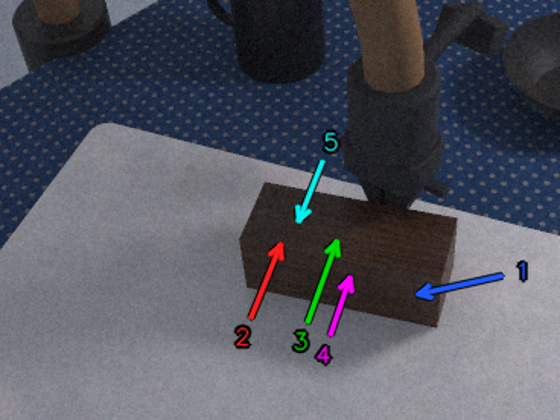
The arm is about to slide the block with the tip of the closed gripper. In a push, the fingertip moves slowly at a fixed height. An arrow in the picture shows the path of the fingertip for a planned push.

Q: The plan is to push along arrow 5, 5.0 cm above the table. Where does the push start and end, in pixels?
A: From [322, 161] to [298, 220]

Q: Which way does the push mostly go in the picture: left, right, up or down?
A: down

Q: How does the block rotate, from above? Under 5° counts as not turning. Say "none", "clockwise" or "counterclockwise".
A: counterclockwise
